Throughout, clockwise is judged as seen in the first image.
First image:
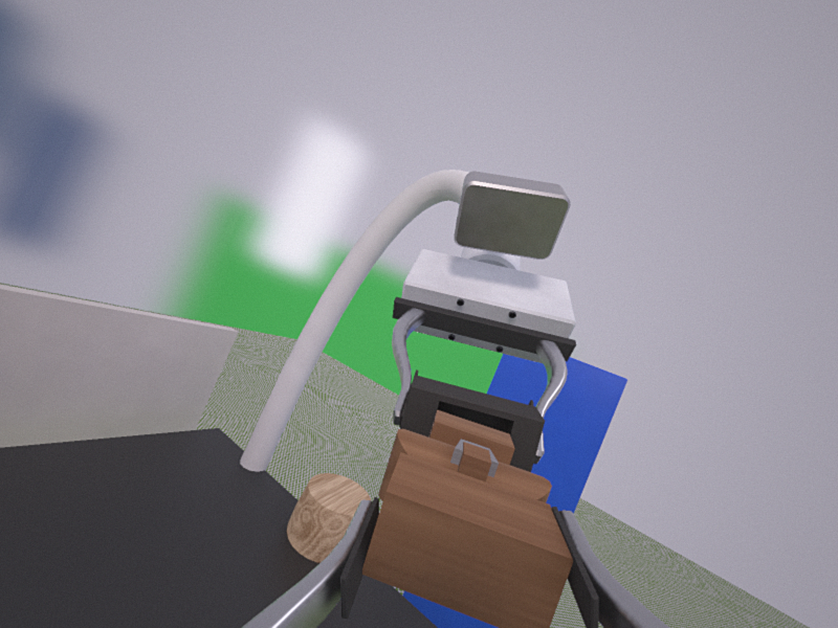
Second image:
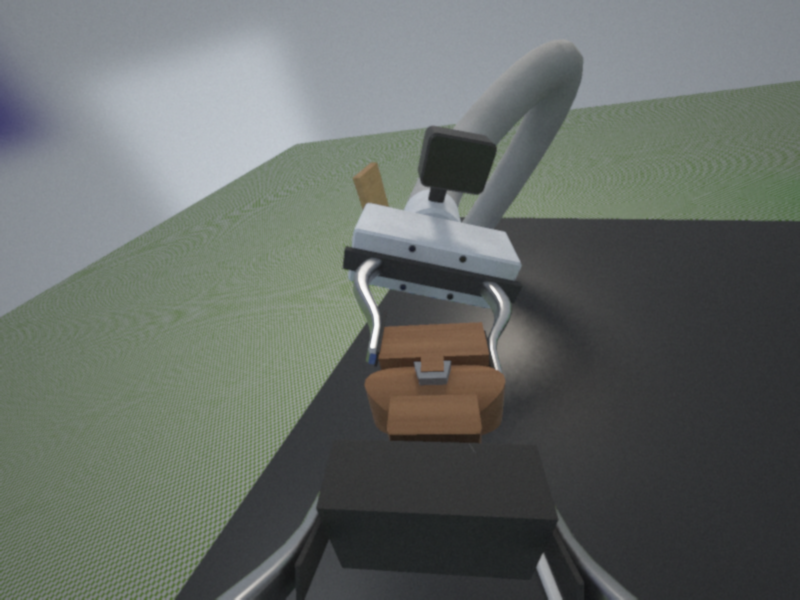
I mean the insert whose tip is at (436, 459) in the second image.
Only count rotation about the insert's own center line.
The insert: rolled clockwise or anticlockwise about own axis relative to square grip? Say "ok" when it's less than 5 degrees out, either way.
Clockwise

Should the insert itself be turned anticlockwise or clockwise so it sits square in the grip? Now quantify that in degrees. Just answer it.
Anticlockwise, 17.8 degrees
